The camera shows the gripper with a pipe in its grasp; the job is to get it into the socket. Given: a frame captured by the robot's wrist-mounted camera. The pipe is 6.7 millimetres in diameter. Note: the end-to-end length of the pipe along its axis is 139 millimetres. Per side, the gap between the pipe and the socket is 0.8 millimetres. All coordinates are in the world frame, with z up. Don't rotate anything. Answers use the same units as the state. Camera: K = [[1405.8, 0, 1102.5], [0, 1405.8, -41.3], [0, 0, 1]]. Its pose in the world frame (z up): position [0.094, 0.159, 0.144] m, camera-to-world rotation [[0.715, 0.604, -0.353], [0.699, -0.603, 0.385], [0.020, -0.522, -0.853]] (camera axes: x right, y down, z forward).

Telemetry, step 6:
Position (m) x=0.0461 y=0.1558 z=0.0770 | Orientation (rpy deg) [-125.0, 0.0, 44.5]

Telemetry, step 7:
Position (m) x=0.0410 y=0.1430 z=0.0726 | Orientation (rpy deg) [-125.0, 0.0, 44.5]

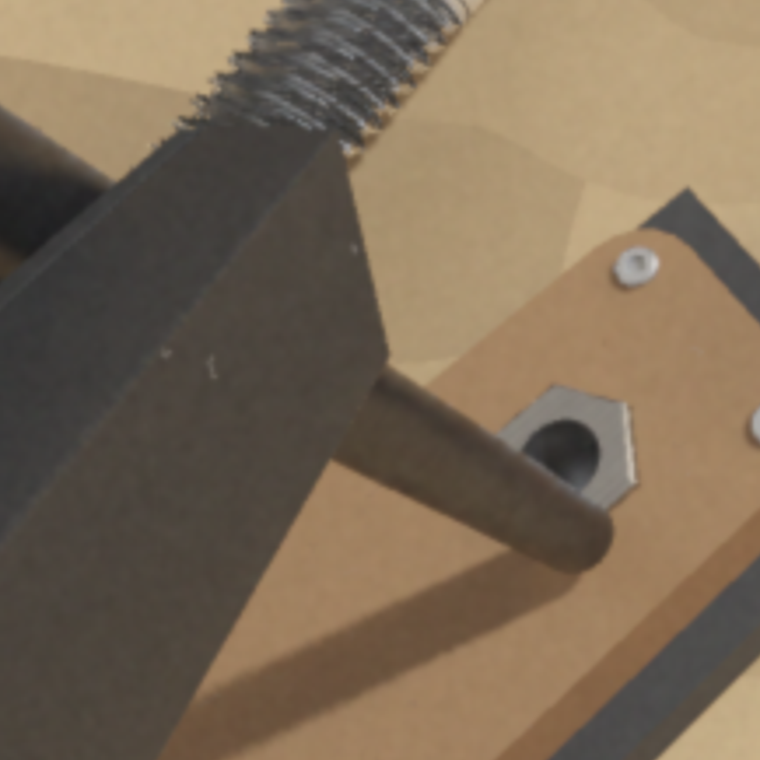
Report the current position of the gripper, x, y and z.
x=0.0410 y=0.1430 z=0.0726
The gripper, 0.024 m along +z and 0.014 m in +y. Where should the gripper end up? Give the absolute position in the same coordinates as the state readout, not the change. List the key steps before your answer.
Now at x=0.0410 y=0.1430 z=0.0726
Move by x=0.0000 y=0.0140 z=0.0240
x: 0.0410 + 0.0000 = 0.0410
y: 0.1430 + 0.0140 = 0.1570
z: 0.0726 + 0.0240 = 0.0966
So: x=0.0410 y=0.1570 z=0.0966
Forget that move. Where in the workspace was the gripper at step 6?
x=0.0461 y=0.1558 z=0.0770
